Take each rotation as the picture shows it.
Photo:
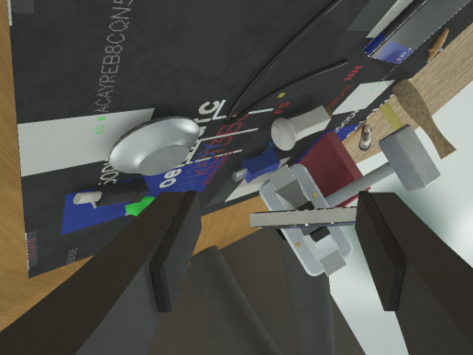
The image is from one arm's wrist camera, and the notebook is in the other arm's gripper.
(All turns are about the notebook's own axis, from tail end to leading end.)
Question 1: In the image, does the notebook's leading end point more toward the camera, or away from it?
Toward
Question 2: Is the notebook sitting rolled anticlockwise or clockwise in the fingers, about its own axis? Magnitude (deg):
Clockwise, 28°
